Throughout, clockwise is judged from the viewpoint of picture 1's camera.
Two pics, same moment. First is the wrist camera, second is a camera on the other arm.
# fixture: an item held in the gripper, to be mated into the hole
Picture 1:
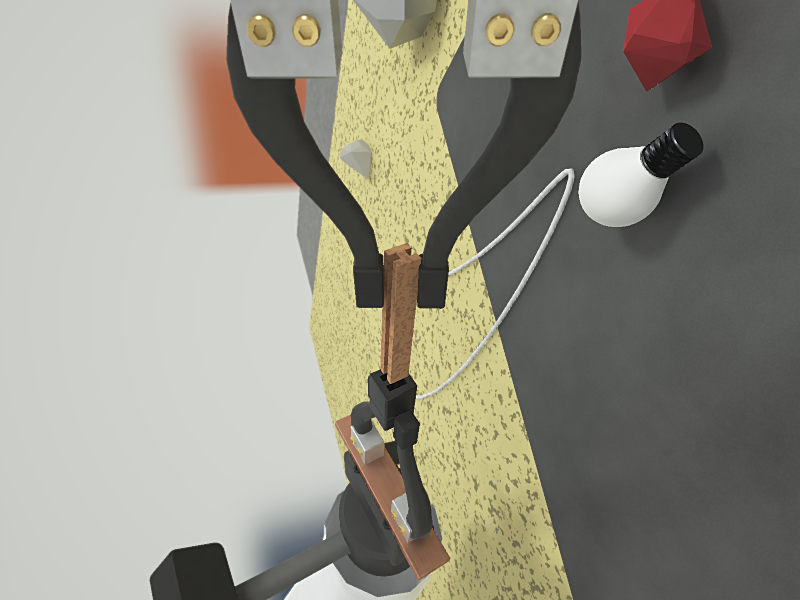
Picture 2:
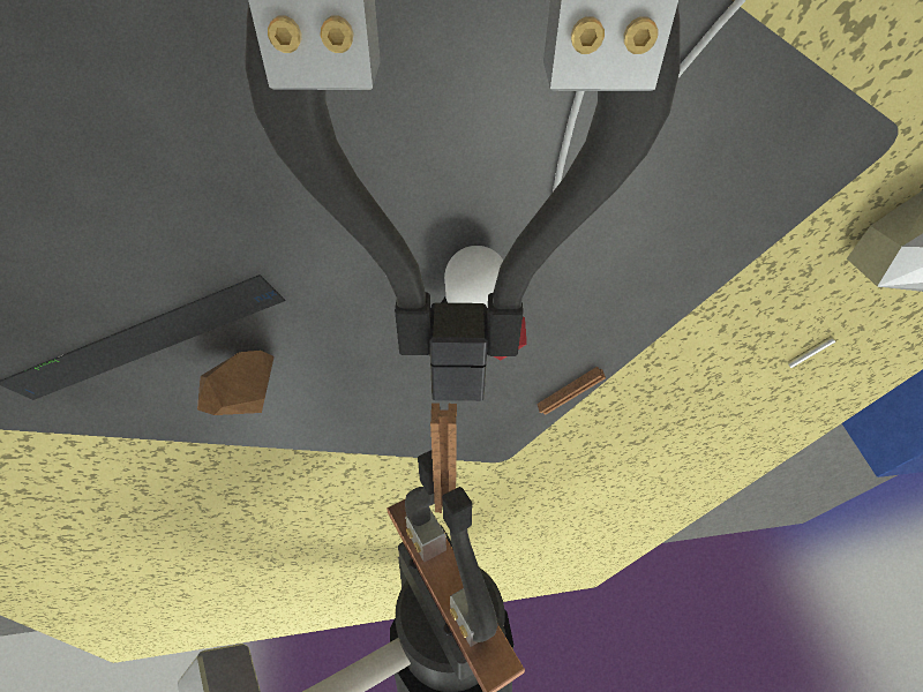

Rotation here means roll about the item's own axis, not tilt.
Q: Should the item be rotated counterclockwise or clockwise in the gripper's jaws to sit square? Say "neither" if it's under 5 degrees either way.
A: clockwise
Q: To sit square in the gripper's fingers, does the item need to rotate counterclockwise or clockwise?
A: clockwise
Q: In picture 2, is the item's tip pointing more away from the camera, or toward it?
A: toward
